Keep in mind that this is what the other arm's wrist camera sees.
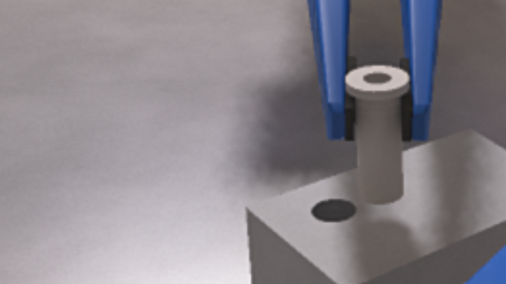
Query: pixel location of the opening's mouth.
(333, 210)
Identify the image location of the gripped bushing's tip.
(381, 193)
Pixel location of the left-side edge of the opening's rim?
(311, 211)
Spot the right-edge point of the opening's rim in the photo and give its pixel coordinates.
(356, 209)
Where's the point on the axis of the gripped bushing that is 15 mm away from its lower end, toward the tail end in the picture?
(379, 131)
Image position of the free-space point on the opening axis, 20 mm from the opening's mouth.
(331, 130)
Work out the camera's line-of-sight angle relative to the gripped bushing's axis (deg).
60
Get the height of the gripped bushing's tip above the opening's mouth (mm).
6.4
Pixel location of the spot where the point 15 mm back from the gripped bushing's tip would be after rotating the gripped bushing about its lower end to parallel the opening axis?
(381, 132)
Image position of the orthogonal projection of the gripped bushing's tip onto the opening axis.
(333, 185)
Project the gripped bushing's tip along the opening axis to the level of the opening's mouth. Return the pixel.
(381, 218)
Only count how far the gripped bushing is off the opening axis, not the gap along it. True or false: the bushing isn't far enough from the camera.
True
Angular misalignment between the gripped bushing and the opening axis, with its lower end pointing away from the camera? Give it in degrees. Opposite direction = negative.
-2
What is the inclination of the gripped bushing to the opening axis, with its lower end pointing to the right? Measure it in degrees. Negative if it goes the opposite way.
2
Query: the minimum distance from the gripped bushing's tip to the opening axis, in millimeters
10.9
